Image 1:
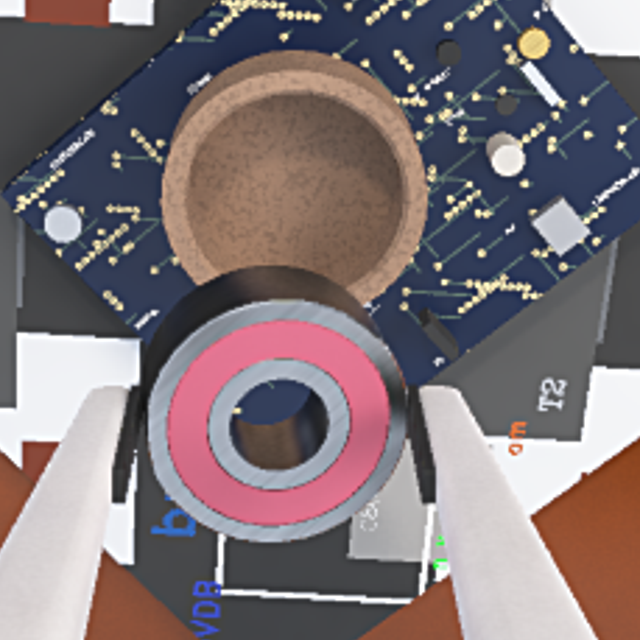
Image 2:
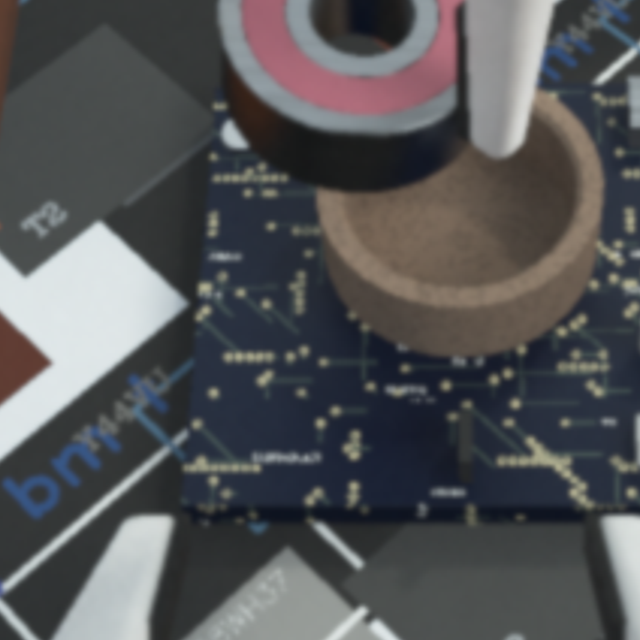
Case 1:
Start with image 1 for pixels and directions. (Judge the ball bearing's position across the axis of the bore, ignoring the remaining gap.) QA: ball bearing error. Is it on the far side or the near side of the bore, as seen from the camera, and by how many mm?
Far side, 16.1 mm
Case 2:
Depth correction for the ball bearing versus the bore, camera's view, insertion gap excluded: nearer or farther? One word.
nearer
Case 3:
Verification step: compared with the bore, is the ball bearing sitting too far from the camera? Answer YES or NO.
YES
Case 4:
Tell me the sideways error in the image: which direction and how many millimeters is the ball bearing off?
Left, 5.1 mm
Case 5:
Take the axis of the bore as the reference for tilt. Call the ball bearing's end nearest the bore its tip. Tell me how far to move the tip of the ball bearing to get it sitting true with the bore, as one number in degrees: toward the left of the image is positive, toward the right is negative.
-8°
